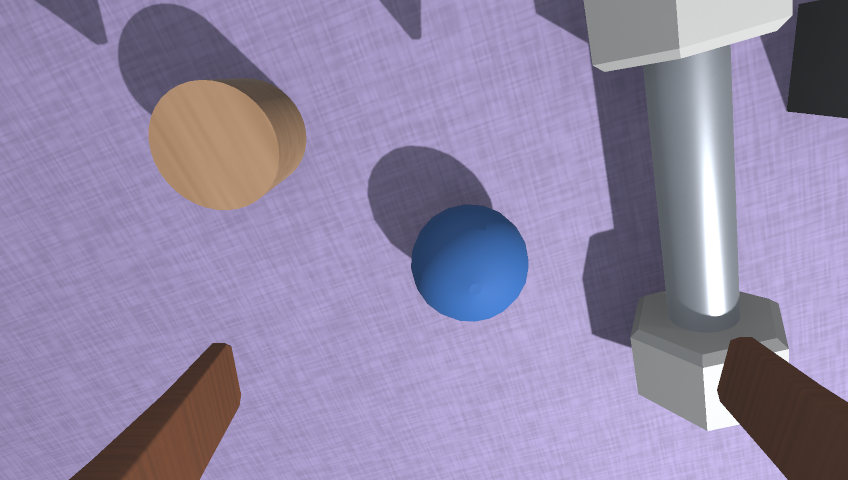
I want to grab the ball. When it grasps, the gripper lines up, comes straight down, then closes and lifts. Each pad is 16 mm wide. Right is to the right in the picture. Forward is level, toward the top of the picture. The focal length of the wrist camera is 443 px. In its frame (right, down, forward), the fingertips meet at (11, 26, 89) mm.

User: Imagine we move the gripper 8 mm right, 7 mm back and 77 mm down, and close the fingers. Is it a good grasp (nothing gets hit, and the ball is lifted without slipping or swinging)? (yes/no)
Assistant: yes

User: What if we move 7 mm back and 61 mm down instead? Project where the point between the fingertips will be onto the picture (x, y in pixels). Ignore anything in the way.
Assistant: (457, 270)

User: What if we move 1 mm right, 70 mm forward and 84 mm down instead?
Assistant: (463, 23)

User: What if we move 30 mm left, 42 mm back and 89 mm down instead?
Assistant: (380, 320)

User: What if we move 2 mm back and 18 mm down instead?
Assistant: (470, 330)

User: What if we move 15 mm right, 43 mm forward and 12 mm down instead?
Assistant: (560, 144)

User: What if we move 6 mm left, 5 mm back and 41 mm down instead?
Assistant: (442, 293)

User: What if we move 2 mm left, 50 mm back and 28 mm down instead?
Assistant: (455, 447)
